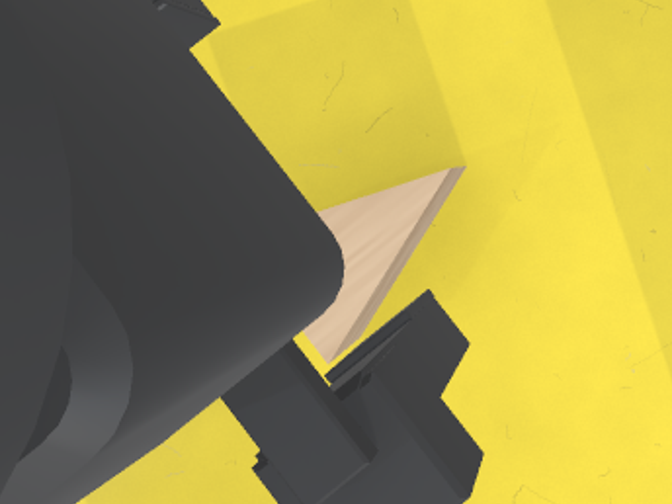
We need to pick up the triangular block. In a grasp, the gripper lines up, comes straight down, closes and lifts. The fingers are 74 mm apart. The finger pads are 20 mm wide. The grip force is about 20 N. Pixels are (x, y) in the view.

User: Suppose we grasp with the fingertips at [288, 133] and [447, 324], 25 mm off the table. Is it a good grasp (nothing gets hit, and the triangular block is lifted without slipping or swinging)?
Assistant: Yes.
